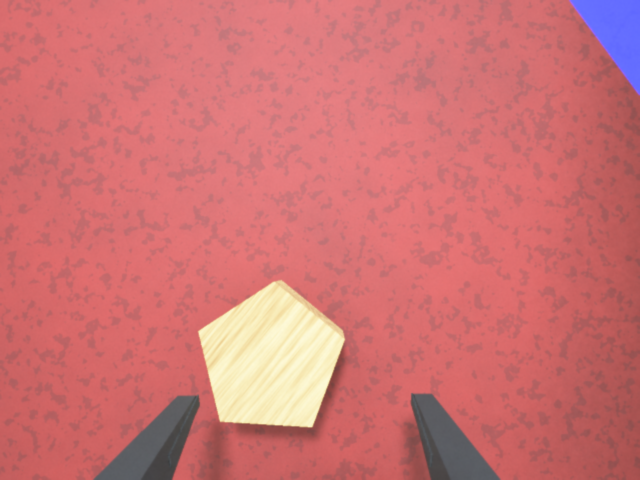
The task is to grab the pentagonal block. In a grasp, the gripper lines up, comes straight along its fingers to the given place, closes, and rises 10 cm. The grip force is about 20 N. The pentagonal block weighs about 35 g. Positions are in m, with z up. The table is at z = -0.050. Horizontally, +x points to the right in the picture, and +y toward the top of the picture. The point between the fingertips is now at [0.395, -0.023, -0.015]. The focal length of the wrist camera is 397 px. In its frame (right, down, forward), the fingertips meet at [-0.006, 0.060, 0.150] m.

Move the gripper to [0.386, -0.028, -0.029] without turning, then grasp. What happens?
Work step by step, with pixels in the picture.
Open fingertips: [189, 399] and [381, 398]
Their height above the table: 0.021 m
Way in: clear.
The fingers overlap it by 0.005 m from their tips.
Width at the pads: 0.042 m
Once gripped, the pads press on it about 20° from head-on.
Weight: about 35 g
Center of mass: [273, 353]
The pads can hold that.
Answer: It's held firmly, and lifts cleanly.
